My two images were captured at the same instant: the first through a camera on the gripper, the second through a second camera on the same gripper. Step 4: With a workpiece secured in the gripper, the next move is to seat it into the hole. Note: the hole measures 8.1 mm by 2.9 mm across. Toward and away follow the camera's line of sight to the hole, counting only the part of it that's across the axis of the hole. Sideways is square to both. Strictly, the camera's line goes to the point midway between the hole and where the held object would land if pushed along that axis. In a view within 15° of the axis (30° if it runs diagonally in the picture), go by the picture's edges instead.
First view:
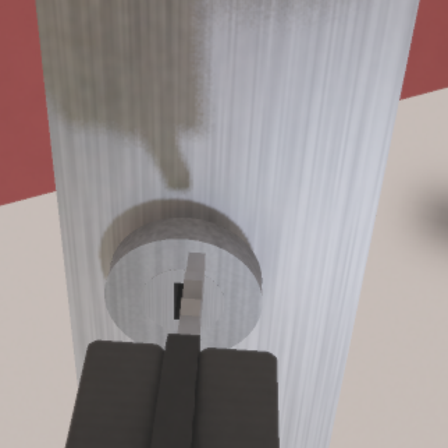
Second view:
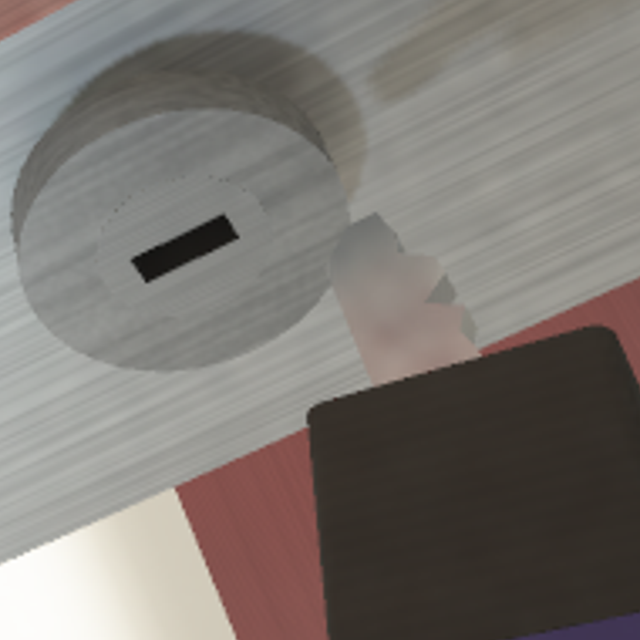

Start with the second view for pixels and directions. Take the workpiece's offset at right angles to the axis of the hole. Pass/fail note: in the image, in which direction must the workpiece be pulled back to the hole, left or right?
Left
